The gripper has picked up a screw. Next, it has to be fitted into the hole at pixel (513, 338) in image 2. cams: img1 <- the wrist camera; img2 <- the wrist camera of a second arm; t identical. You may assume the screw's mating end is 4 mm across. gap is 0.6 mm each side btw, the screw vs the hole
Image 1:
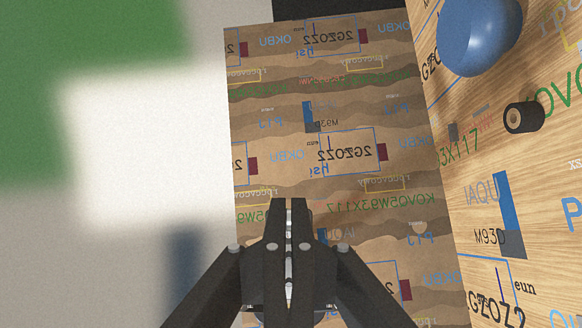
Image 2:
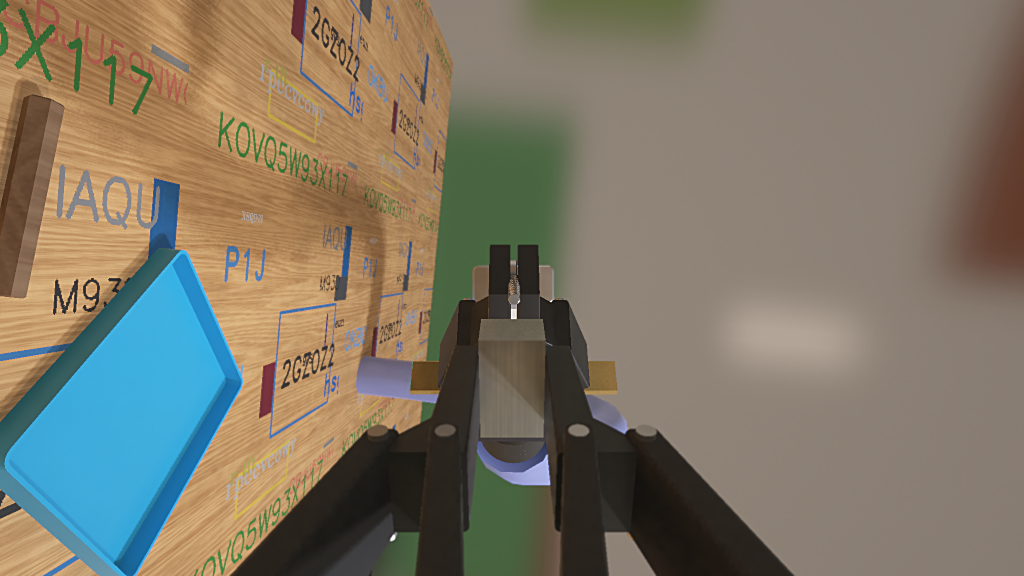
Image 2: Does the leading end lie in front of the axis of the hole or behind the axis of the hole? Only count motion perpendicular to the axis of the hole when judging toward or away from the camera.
In front

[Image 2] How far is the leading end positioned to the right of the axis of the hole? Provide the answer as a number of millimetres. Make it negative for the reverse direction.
0

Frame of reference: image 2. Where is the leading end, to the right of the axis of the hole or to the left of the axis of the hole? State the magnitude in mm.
0 mm

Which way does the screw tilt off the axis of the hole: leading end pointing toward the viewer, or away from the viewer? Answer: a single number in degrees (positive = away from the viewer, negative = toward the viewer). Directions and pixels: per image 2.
0
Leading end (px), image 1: (288, 235)
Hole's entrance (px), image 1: (288, 254)
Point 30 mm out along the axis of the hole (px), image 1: (288, 240)
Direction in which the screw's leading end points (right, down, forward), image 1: [-0.01, 0.50, 0.86]
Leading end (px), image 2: (514, 299)
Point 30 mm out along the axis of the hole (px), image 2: (513, 304)
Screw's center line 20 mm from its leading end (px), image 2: (513, 280)
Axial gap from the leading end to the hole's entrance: 14 mm
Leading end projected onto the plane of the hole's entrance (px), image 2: (514, 314)
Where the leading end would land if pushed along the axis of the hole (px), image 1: (288, 241)
